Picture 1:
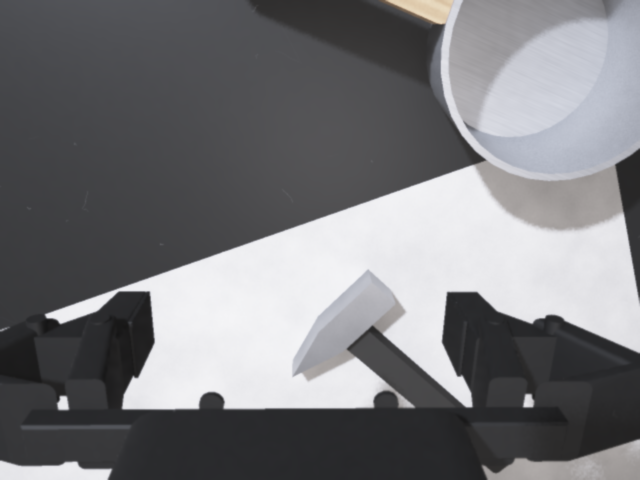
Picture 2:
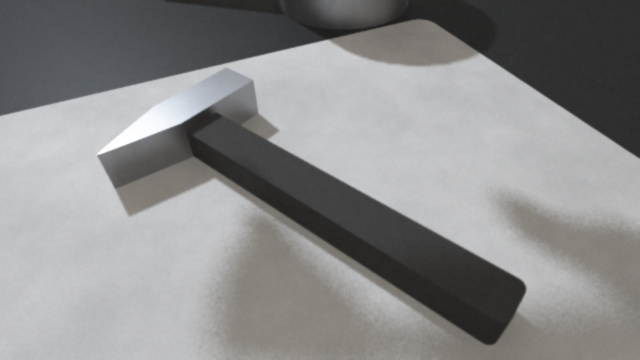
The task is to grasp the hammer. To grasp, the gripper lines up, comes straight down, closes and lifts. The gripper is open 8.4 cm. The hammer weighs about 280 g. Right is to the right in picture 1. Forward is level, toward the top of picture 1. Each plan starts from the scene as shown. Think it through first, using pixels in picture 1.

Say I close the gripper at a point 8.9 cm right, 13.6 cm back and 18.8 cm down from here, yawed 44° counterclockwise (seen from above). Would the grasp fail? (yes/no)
Open fingertips: [385, 398] and [479, 324]
Their height above the table: 1.0 cm
Way in: clear.
The fingers overlap it by 0.7 cm from their tips.
Width at the pads: 2.5 cm
Once gripped, the pads press on it head-on.
Weight: about 280 g
Center of mass: [354, 329], 5.6 cm horizontally from the middle of where it's gripped
The pads can hold that.
Answer: no

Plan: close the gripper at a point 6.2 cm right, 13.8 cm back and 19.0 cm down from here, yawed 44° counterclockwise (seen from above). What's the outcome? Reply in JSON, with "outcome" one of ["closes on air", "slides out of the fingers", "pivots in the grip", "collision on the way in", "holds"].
Open fingertips: [348, 400] and [440, 326]
Their height above the table: 0.8 cm
Way in: clear.
The fingers overlap it by 0.8 cm from their tips.
Width at the pads: 1.9 cm
Once gripped, the pads press on it head-on.
Weight: about 280 g
Center of mass: [354, 329], 4.0 cm horizontally from the middle of where it's gripped
The pads can hold that.
Answer: {"outcome": "holds"}

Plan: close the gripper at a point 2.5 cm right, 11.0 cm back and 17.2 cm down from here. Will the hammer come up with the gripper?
Open fingertips: [276, 343] and [406, 343]
Their height above the table: 2.6 cm
Way in: clear.
Between the pads: nothing. They close 0.4 cm short of it.
Answer: No

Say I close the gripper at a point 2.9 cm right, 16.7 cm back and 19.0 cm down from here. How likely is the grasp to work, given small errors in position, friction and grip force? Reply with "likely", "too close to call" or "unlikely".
Open fingertips: [284, 400] and [403, 400]
Their height above the table: 0.8 cm
Way in: a finger hits the hammer at [407, 397].
Answer: unlikely

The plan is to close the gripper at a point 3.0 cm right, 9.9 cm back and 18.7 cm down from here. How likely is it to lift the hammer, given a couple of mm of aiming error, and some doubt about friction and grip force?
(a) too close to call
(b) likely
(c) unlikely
Open fingertips: [284, 317] and [411, 316]
Their height above the table: 1.1 cm
Way in: clear.
The fingers overlap it by 1.1 cm from their tips.
Width at the pads: 4.3 cm
Once gripped, the pads press on it about 30° from head-on.
Weight: about 280 g
Center of mass: [354, 329], 0.9 cm horizontally from the middle of where it's gripped
The pads can hold that.
Answer: b
